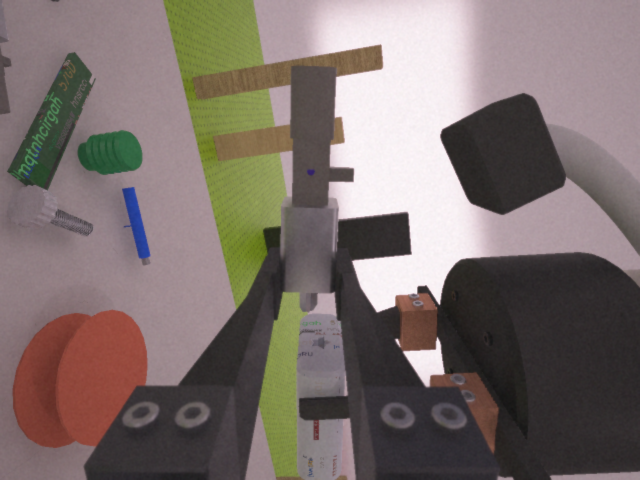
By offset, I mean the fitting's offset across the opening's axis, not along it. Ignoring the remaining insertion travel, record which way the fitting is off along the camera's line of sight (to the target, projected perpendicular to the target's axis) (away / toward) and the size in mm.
Away, 6.0 mm

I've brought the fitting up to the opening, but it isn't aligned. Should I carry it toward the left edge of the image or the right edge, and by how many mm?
The right edge, 5.3 mm

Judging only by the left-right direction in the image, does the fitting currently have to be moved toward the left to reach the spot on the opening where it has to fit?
No
